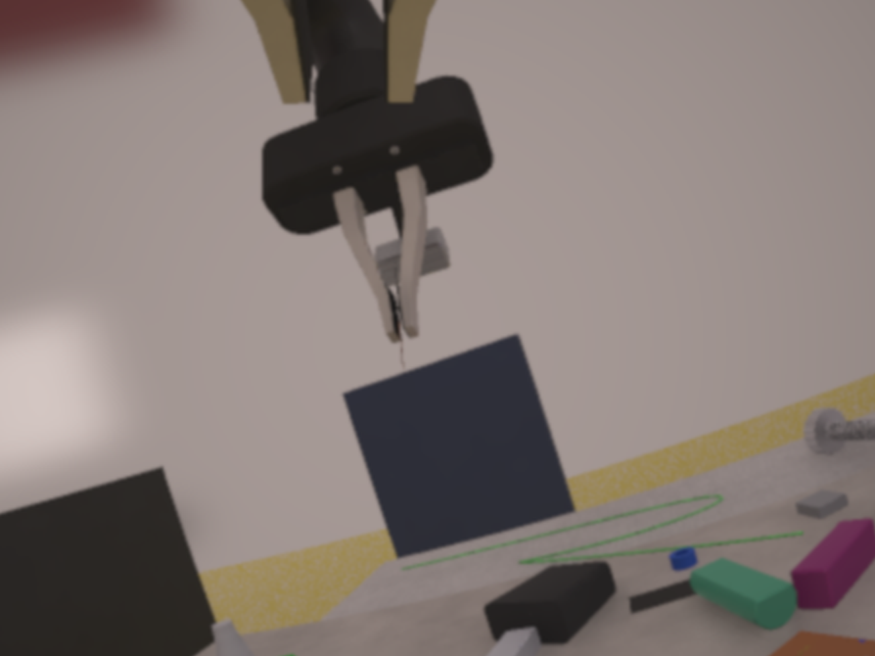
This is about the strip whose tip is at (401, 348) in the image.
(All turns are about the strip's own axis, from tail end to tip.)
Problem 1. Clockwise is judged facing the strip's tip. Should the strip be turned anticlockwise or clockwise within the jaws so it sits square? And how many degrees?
anticlockwise, 16°
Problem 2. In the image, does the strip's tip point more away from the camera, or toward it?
toward
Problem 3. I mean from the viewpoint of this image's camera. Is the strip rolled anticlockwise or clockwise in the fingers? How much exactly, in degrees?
clockwise, 16°
